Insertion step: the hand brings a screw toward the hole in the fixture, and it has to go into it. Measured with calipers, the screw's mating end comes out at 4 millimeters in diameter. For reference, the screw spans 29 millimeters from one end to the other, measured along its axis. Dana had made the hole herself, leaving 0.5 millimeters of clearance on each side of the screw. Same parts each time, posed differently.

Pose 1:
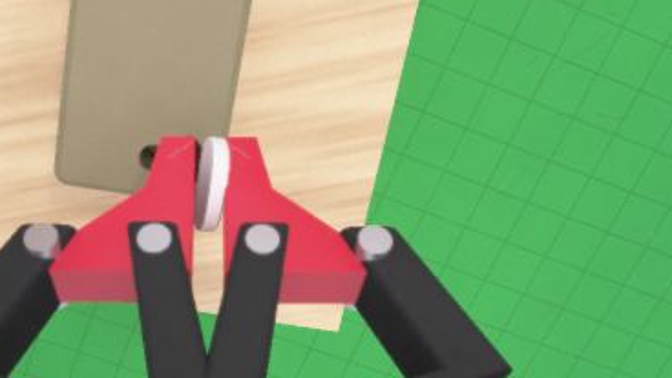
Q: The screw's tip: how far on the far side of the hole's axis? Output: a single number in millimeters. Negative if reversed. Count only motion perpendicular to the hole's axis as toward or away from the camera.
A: -4
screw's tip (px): [187, 145]
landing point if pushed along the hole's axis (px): [187, 145]

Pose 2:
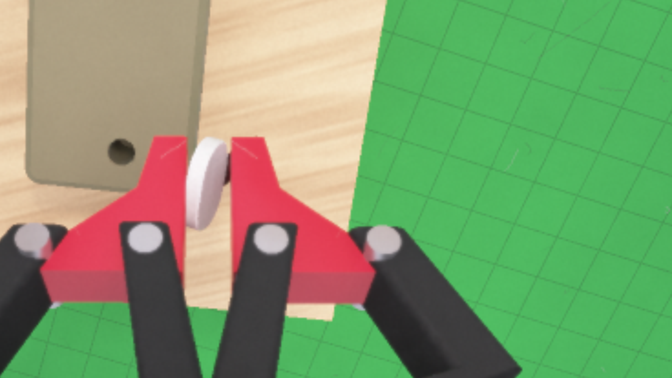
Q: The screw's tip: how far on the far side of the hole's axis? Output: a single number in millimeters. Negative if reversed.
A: -7
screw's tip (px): [257, 146]
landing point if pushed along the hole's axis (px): [257, 145]

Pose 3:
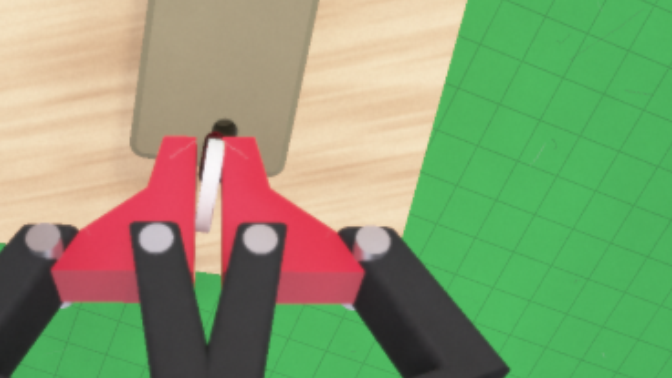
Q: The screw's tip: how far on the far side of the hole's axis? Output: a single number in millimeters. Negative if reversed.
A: -1
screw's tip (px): [215, 141]
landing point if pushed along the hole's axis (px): [214, 128]

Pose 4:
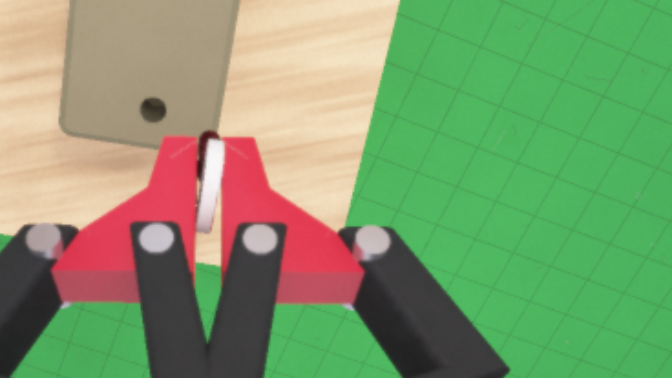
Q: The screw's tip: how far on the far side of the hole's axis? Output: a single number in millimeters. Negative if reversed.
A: 1
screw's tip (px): [209, 140]
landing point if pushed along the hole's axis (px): [209, 126]

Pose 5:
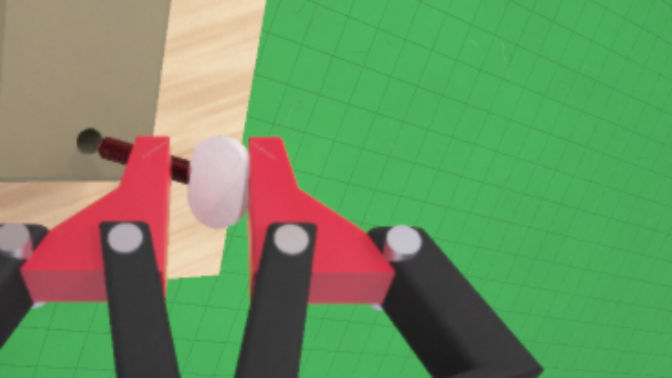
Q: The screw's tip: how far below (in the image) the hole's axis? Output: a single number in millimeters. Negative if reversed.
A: -2
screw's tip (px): [105, 147]
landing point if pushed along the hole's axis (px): [89, 132]
